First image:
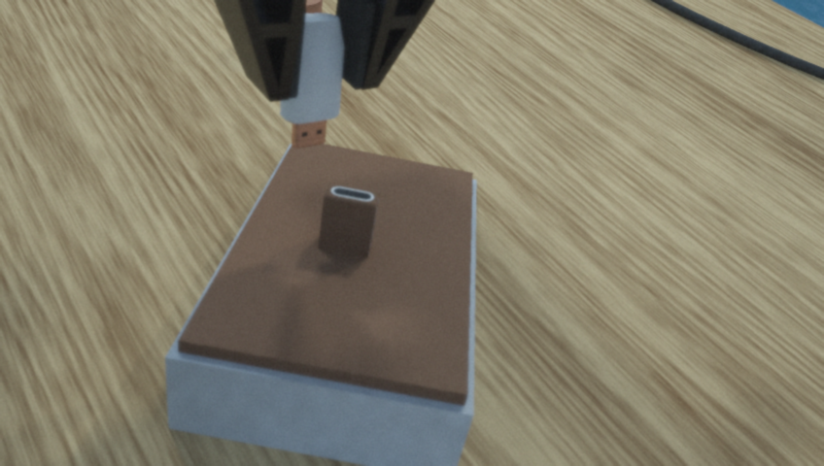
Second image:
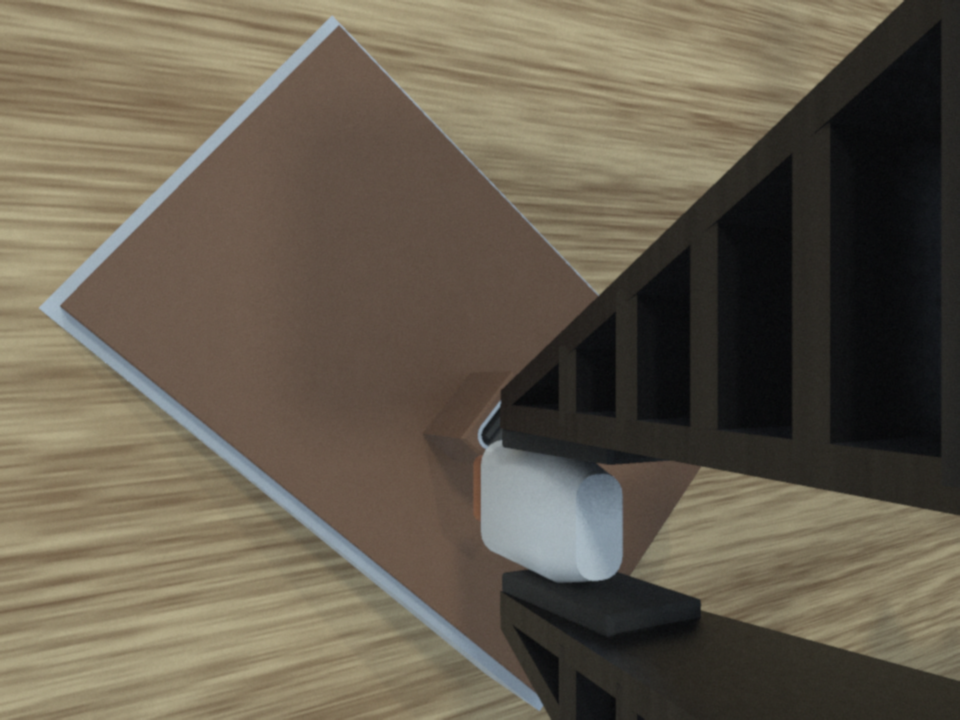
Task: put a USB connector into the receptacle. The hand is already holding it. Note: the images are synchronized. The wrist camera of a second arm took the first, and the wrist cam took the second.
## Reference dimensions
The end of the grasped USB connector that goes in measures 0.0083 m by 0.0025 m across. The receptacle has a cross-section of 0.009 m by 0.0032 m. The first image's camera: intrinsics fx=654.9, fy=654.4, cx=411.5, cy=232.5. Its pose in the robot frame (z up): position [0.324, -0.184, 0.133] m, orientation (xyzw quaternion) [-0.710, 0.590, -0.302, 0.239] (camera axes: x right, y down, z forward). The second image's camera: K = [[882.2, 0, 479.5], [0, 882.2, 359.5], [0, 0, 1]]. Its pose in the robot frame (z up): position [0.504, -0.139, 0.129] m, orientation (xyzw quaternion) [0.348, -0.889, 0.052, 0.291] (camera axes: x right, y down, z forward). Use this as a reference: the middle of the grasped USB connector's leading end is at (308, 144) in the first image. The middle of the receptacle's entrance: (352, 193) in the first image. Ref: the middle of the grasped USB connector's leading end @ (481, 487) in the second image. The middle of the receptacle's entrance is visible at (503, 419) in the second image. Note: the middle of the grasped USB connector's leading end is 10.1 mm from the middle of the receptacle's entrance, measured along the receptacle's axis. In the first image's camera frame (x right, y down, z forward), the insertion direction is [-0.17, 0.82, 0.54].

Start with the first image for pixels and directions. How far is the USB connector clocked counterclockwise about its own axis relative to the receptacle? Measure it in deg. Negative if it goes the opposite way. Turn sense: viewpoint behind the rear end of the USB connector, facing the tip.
41

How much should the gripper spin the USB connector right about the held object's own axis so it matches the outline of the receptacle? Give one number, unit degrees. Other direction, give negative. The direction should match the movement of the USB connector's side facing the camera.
-41

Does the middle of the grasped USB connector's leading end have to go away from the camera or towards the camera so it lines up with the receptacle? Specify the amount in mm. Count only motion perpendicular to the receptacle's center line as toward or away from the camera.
Towards, 2.4 mm

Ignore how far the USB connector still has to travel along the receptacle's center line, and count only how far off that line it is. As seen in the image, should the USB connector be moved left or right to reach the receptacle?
Right
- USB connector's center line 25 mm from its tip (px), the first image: (314, 34)
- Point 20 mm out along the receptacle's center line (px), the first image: (363, 115)
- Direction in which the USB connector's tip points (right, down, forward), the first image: [-0.13, 0.83, 0.54]
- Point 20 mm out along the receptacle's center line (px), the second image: (577, 424)
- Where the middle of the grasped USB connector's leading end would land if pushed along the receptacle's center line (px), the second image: (450, 480)
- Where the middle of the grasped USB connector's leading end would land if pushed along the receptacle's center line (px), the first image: (305, 182)
